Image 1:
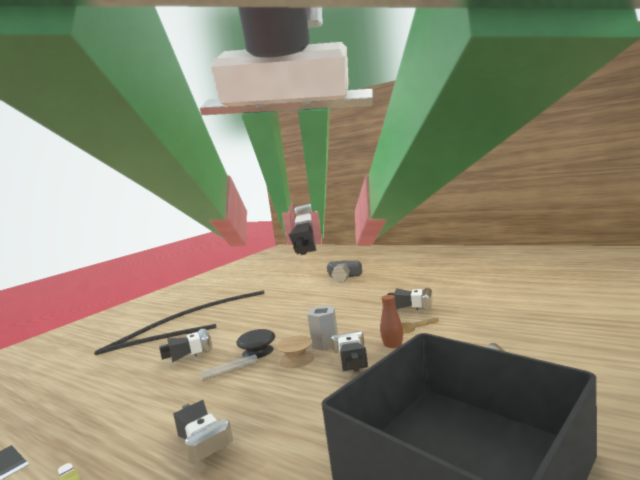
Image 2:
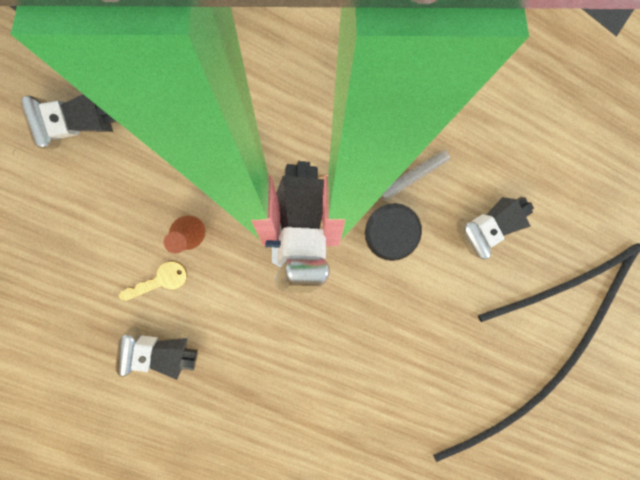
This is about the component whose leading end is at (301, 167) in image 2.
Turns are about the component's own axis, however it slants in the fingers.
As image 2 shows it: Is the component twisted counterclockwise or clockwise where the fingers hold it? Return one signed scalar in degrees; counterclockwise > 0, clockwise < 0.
-12.4

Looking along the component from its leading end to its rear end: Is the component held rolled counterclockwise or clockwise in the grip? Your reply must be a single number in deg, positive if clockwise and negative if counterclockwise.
-12.4
